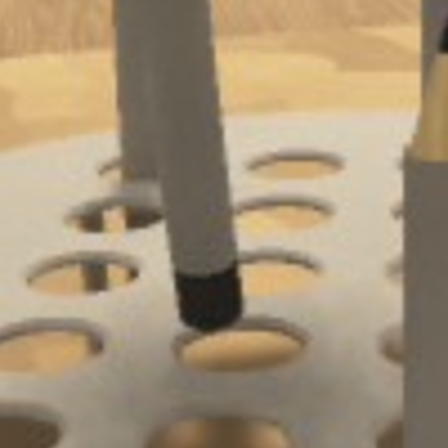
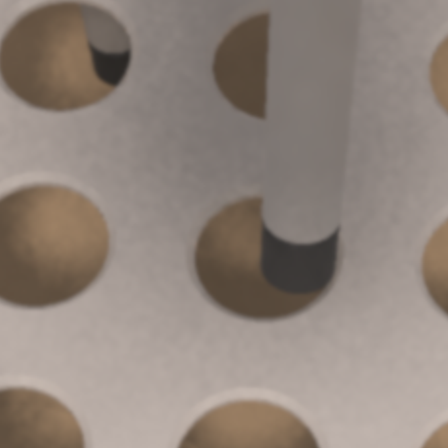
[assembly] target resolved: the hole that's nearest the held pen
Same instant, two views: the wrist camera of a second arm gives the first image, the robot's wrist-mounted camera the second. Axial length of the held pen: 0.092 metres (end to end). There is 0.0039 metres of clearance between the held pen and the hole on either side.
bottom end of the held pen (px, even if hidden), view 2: x=297, y=271
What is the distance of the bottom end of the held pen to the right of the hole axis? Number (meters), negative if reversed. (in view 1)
-0.0034
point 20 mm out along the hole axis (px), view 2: x=259, y=153
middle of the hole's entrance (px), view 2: x=264, y=251
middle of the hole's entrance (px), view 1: x=241, y=342
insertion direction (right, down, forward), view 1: [-0.03, 0.88, 0.47]
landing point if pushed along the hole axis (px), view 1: x=213, y=332
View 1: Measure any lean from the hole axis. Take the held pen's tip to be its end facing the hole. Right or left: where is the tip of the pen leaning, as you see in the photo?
right
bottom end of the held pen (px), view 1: x=212, y=317
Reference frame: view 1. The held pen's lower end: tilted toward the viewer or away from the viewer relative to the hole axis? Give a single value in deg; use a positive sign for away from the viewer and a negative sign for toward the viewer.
+12
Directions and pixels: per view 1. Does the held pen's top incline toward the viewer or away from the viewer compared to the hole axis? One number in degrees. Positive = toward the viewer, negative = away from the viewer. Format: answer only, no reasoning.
+12
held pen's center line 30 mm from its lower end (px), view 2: x=312, y=61
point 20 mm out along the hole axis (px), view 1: x=234, y=190
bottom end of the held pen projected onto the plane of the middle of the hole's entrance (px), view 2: x=297, y=279
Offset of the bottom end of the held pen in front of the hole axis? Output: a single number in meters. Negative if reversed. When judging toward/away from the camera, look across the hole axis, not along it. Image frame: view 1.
-0.0040
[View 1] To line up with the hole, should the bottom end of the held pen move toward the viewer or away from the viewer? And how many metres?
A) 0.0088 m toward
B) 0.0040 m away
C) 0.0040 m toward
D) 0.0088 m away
C
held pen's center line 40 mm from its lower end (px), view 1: x=175, y=31
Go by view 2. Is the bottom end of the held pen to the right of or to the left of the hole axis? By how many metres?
right, 0.0036 m
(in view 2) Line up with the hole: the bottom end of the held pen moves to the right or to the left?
left
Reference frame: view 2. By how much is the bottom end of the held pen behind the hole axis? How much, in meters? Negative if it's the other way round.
-0.0038
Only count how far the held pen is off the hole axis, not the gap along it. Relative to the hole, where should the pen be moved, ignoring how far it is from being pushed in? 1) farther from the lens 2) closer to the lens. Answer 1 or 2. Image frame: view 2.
1
